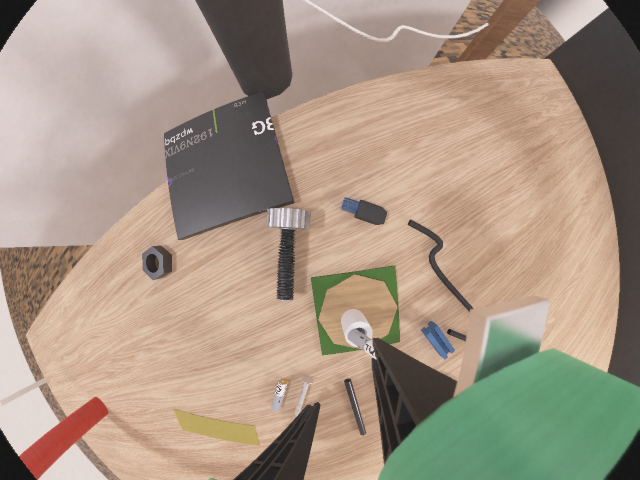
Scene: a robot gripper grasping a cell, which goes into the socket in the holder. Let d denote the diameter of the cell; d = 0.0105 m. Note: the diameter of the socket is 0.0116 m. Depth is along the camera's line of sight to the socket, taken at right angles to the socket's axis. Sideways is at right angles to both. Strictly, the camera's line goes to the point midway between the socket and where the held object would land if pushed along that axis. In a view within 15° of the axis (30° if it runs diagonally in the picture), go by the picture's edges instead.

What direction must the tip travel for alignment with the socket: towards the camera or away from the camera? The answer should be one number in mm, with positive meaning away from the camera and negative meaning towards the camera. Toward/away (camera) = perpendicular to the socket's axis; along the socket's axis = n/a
3
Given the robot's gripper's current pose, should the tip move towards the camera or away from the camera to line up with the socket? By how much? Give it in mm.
Away, 3 mm
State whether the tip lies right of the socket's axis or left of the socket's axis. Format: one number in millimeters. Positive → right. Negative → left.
-5
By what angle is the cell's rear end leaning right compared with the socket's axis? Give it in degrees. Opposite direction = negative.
19.9
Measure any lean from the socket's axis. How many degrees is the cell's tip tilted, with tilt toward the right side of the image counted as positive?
-19.9°
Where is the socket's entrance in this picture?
(359, 334)
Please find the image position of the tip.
(352, 335)
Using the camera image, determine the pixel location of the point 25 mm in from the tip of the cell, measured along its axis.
(369, 346)
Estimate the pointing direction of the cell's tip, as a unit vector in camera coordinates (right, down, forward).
[-0.36, 0.02, 0.93]
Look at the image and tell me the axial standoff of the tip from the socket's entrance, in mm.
2 mm
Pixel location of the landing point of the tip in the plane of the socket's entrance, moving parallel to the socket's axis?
(352, 334)
